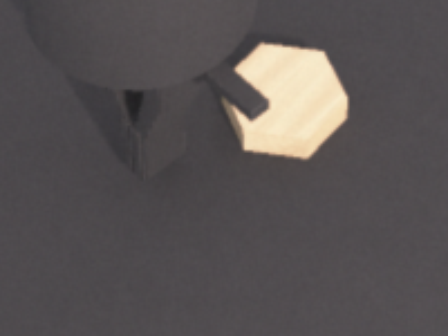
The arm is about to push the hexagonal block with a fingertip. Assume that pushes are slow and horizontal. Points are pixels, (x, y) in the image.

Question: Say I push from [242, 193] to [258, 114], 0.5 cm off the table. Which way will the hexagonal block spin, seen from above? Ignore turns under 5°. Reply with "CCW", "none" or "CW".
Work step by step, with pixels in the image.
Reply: In the image, it goes mostly up.
The center of mass is at [283, 99].
The push's line passes left of the center of mass.
Pushing up, left of the center of mass, turns it clockwise.
Answer: CW
